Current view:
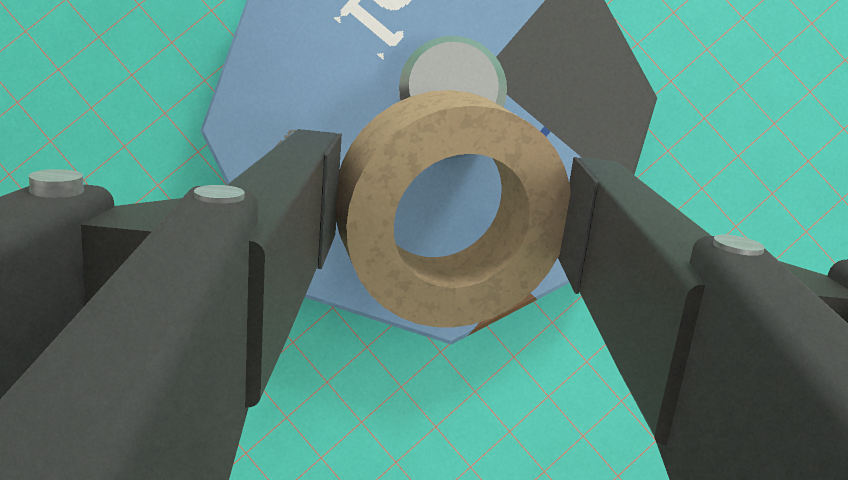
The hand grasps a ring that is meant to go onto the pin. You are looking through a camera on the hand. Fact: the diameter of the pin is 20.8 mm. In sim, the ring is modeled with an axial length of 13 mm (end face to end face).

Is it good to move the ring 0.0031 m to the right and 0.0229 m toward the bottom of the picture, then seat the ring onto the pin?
Not yet. That move goes the wrong way. Tilt the ring's back end 13° to the left and 26° toward the top of the picture, pivoting on its leading end. Move the ring 0.0031 m to the right and 0.0229 m toward the top of the picture. Then guide it straight on.
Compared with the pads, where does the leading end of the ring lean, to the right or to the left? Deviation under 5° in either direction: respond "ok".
left
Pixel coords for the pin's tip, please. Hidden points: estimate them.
(453, 85)
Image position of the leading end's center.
(440, 197)
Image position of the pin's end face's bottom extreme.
(453, 129)
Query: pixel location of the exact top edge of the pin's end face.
(453, 41)
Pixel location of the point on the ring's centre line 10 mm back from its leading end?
(457, 216)
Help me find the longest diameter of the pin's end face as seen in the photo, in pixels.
90
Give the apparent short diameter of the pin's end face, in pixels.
87
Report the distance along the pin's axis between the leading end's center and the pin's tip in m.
0.0103 m
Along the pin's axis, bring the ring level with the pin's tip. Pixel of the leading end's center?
(437, 205)
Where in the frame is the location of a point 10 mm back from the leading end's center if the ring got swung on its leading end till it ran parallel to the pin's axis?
(443, 188)
